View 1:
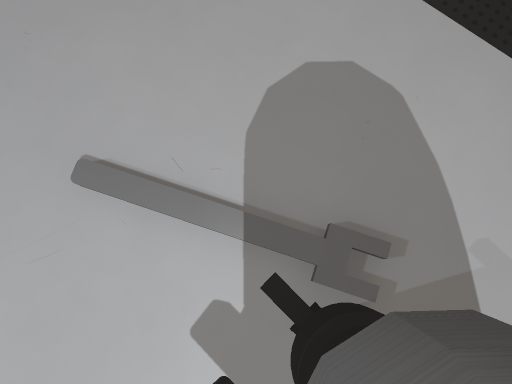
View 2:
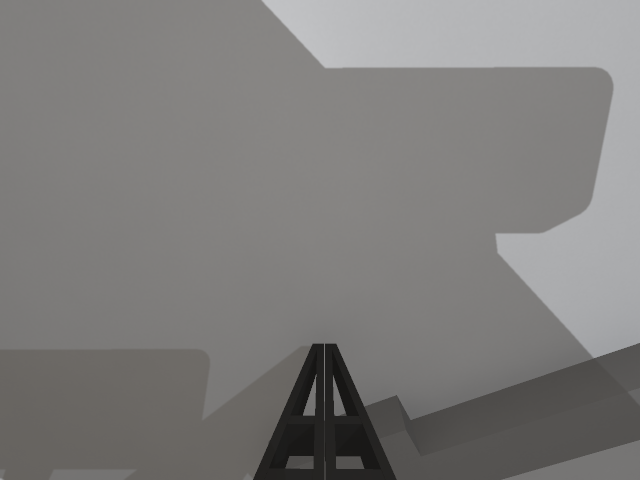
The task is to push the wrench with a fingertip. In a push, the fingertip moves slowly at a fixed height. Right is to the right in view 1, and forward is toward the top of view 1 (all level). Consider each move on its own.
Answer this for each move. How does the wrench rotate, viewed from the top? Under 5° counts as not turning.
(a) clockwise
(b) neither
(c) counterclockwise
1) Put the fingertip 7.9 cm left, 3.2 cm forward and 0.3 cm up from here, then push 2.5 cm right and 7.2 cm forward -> a
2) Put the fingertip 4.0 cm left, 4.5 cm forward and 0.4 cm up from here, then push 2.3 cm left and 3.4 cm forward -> b
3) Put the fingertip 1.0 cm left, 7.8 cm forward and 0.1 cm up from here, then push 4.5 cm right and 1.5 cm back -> b
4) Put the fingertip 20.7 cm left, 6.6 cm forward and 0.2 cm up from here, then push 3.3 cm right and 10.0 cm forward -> a
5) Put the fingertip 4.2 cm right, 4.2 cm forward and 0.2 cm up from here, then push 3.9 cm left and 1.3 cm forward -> b
